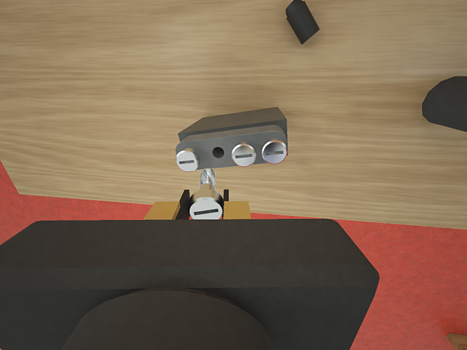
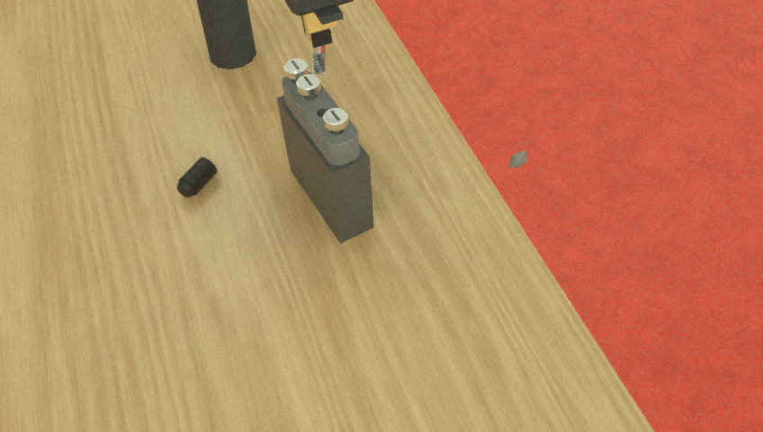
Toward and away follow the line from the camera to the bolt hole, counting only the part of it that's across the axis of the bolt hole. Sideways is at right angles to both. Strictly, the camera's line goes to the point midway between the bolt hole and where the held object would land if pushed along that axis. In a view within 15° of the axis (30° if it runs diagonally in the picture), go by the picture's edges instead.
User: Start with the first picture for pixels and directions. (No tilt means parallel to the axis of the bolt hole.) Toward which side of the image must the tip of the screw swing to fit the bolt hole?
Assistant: Right
